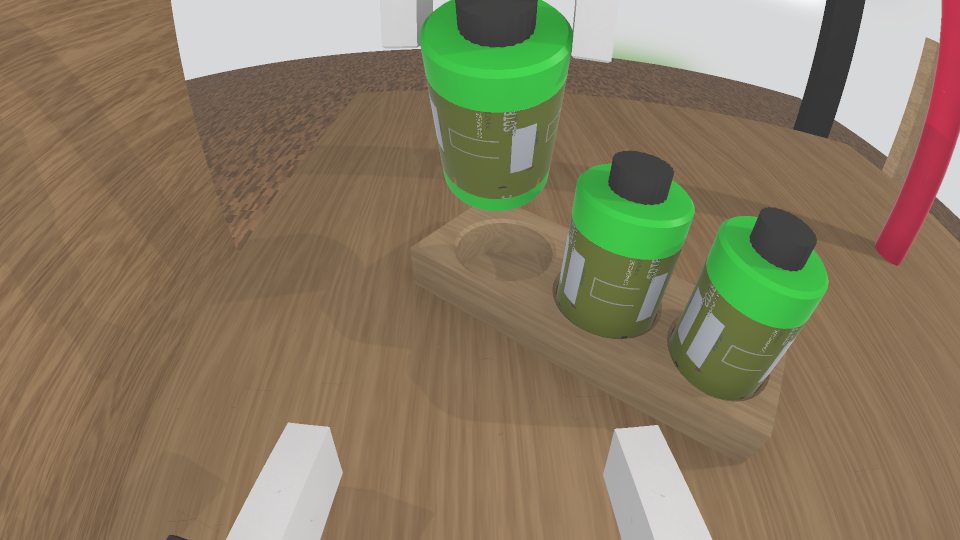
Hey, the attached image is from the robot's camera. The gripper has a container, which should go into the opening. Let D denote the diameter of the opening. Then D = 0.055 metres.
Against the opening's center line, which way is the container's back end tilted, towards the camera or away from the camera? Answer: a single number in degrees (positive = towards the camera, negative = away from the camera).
29

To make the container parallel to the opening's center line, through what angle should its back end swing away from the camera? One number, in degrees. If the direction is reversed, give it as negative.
29

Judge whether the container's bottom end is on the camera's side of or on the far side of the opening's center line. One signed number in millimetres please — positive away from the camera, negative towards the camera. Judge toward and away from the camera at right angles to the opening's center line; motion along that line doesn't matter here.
1.1

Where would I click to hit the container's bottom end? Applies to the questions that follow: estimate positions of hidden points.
(496, 167)

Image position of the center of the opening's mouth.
(505, 246)

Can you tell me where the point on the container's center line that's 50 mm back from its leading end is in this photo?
(496, 98)

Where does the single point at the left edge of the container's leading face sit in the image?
(448, 165)

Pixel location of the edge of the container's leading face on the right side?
(544, 170)

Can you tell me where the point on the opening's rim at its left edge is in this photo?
(457, 243)

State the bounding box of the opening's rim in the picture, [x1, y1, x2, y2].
[457, 220, 552, 278]

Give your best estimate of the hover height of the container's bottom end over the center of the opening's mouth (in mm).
49.0 mm

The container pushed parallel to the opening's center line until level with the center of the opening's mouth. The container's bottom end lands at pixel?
(492, 244)
